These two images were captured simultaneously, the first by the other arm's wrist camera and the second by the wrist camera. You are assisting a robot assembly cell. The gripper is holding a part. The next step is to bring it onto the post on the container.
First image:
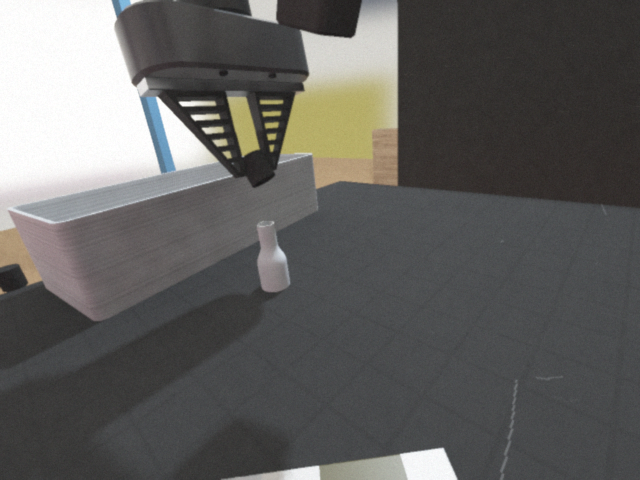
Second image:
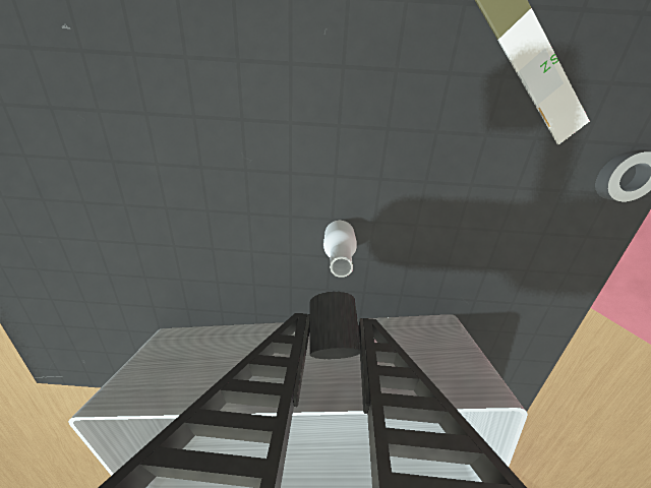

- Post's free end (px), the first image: [265, 223]
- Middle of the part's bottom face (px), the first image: [264, 181]
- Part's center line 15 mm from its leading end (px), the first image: [252, 161]
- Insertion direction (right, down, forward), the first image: [0.10, 0.92, 0.38]
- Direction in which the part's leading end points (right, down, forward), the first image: [0.51, 0.86, 0.07]
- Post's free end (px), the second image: [341, 267]
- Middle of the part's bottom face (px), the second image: [332, 301]
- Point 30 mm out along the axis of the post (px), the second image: [343, 306]
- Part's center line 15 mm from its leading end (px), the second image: [335, 343]
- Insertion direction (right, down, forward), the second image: [0.03, -0.36, 0.93]
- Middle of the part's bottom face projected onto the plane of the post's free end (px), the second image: [333, 265]
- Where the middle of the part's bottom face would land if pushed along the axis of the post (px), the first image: [271, 221]

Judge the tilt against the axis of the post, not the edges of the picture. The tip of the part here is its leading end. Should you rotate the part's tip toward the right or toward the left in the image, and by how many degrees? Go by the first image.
Toward the left, 22°

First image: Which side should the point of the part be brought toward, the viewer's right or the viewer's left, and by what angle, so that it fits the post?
The viewer's left, 22°

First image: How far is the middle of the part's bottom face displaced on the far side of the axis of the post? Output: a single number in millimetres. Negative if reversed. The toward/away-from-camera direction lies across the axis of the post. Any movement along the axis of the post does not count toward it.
1.9

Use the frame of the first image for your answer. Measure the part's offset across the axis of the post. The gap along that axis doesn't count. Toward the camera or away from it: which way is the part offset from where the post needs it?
Away

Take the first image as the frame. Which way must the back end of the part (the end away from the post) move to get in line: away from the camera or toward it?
Toward it

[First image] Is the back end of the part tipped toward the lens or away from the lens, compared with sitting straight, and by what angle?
Away from the lens, 22°

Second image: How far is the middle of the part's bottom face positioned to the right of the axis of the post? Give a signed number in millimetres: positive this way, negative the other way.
-4.2
